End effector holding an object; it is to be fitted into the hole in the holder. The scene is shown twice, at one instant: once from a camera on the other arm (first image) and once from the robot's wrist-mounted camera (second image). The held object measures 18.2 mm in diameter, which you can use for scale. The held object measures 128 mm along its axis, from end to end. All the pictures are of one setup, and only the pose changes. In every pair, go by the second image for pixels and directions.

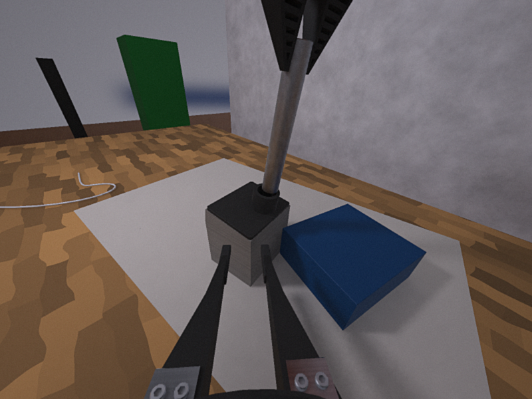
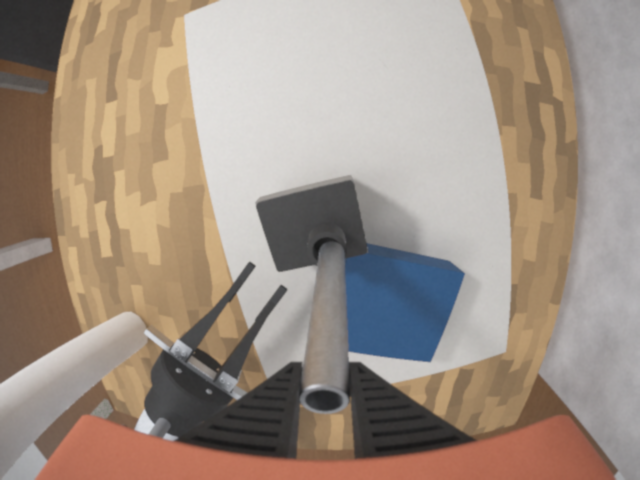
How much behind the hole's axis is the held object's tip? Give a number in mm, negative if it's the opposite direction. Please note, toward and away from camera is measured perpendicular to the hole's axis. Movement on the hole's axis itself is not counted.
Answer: +0.7

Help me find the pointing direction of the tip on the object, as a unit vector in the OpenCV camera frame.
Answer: [0.04, -0.37, 0.93]

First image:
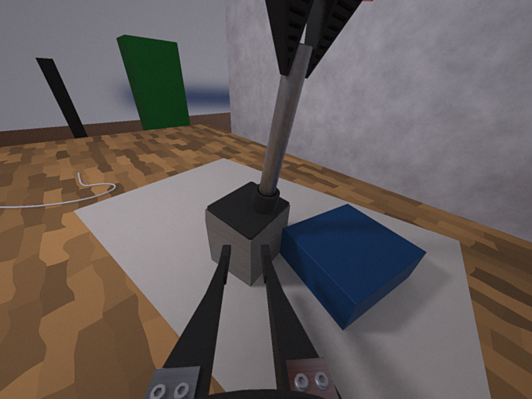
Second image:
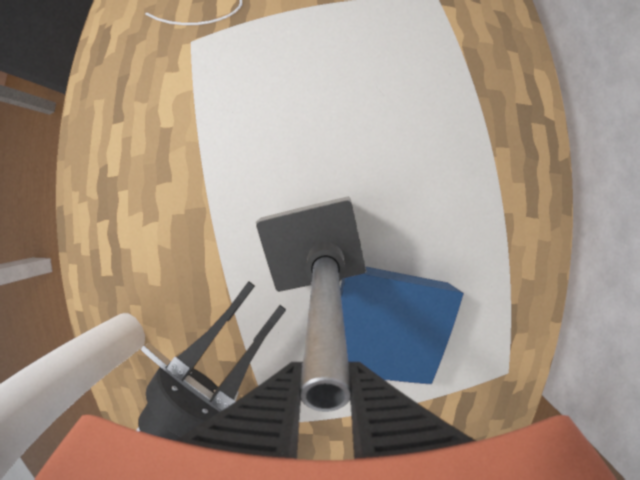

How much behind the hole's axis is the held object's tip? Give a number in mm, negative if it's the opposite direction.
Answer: 0.0

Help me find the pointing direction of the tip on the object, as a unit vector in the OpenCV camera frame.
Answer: [0.00, -0.26, 0.97]
